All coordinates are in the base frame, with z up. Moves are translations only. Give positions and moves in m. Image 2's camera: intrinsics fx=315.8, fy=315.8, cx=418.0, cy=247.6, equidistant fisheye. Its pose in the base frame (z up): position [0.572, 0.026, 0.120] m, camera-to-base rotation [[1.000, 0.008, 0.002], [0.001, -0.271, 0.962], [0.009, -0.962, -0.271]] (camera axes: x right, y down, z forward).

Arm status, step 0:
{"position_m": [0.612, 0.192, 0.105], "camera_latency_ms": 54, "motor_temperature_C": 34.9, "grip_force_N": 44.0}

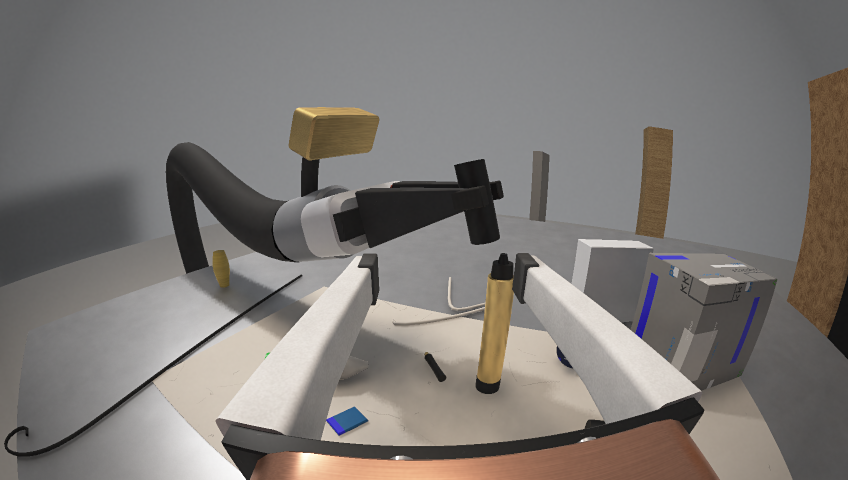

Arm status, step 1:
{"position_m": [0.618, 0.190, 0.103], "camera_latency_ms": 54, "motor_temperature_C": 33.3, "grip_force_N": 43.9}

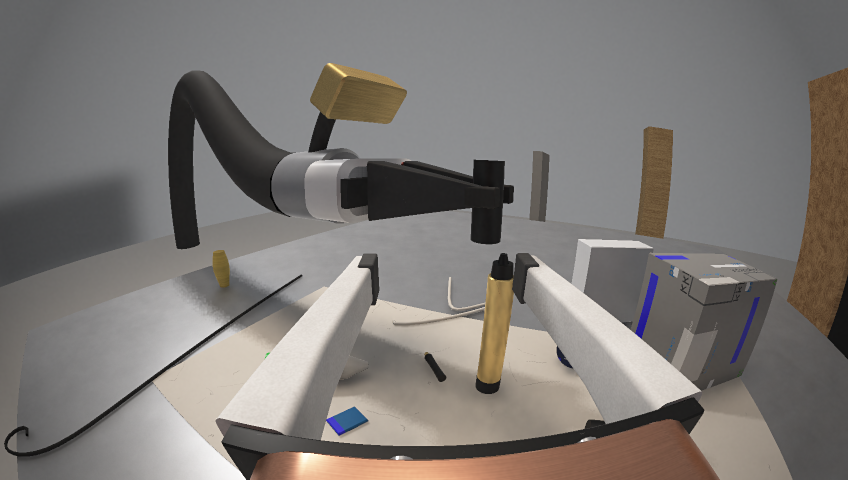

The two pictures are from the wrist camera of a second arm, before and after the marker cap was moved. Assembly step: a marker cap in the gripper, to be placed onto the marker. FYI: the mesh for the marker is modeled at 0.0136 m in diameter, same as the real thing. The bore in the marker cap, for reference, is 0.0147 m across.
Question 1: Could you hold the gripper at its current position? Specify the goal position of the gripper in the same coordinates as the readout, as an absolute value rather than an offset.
[0.618, 0.190, 0.103]
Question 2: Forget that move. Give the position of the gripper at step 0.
[0.612, 0.192, 0.105]
